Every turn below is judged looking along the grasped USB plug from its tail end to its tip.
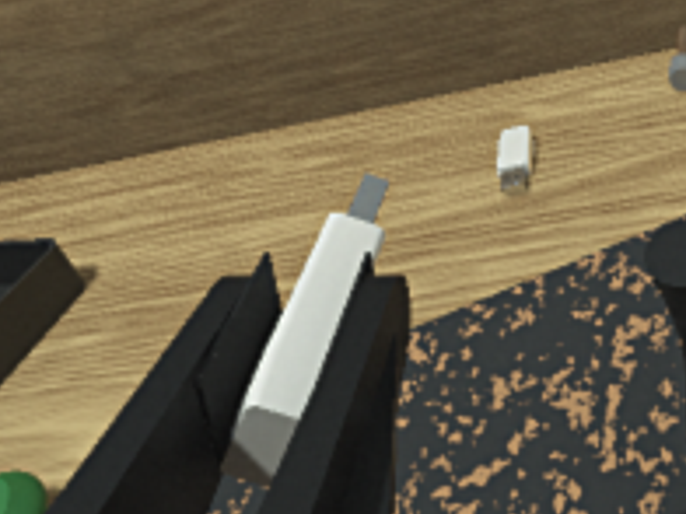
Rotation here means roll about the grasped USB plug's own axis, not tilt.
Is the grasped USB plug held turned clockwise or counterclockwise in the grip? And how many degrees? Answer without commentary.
26° clockwise
